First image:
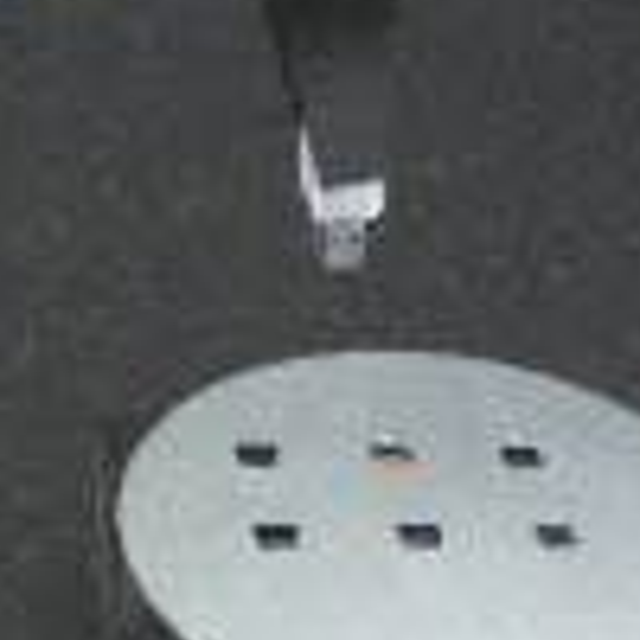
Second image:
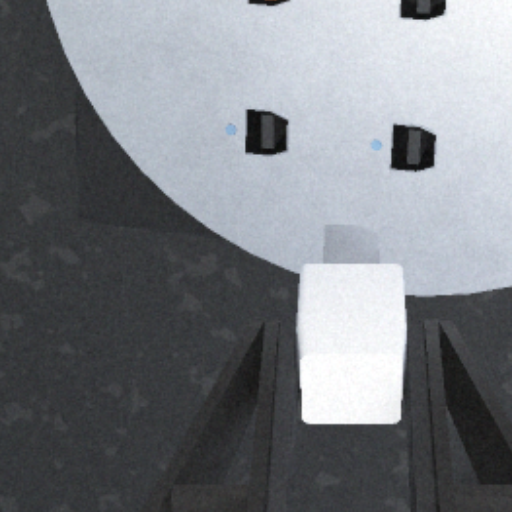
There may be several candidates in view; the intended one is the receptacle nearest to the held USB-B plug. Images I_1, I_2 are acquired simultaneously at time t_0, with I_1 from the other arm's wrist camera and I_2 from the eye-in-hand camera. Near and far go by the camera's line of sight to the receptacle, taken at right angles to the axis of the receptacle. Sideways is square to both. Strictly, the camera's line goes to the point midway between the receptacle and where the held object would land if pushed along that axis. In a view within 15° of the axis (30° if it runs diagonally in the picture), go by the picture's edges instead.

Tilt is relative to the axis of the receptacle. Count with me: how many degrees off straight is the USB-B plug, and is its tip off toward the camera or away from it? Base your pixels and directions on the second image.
2 degrees, toward the camera.
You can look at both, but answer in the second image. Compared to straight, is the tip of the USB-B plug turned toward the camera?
Yes
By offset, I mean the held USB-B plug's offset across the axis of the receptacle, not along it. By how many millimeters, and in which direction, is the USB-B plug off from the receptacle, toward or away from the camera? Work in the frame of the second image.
5 mm toward the camera
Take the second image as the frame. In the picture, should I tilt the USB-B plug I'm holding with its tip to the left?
No
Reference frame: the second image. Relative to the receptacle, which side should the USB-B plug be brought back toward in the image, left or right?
Right
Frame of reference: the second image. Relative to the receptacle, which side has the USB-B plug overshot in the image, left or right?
Left
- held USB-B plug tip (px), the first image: [338, 255]
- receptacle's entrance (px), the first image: [276, 536]
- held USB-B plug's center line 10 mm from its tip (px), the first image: [339, 207]
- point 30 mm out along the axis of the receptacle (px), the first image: [290, 401]
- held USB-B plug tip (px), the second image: [351, 249]
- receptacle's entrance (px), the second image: [413, 148]
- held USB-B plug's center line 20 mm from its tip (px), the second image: [351, 333]
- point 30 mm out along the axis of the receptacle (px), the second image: [386, 210]
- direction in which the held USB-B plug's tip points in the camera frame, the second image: [0.00, -0.48, 0.87]
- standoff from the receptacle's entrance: 59 mm
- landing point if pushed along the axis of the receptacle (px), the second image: [412, 118]
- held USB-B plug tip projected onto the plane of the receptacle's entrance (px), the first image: [306, 534]
